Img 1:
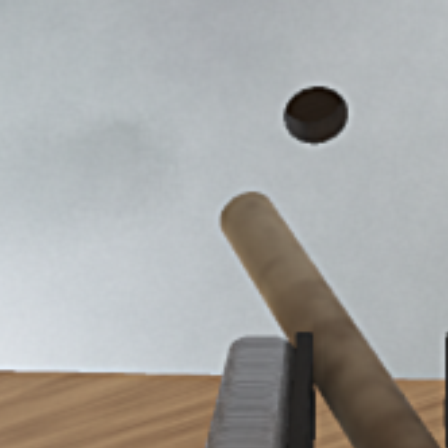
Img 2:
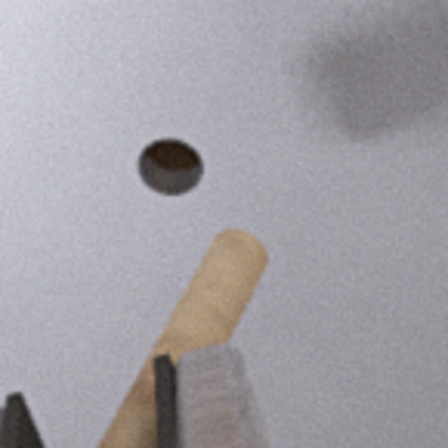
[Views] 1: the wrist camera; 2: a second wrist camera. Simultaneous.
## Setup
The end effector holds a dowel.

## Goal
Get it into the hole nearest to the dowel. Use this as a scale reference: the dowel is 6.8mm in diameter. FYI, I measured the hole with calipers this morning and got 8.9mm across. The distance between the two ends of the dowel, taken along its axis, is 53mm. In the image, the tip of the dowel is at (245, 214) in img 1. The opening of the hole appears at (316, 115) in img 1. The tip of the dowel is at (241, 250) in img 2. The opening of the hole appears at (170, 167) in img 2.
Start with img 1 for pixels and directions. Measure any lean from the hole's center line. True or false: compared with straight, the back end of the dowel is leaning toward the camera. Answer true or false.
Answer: false
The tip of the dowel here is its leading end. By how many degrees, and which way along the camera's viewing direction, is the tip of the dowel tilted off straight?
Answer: 2.5° toward the camera
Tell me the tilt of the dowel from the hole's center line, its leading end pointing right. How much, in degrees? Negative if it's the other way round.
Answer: -15.0
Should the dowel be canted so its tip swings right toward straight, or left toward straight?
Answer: Right
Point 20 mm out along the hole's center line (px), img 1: (334, 192)
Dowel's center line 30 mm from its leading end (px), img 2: (147, 427)
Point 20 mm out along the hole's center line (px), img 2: (153, 253)
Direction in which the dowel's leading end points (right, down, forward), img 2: [0.39, -0.51, 0.77]
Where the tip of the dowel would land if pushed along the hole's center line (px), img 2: (251, 150)
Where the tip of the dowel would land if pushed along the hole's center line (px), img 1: (234, 123)
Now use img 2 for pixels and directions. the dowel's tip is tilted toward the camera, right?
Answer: yes
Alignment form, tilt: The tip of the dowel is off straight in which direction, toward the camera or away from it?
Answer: The tip is off straight by 5.3° toward the camera.
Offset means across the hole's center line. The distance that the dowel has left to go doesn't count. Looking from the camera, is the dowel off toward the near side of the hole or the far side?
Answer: Near side
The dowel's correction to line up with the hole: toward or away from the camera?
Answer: Away
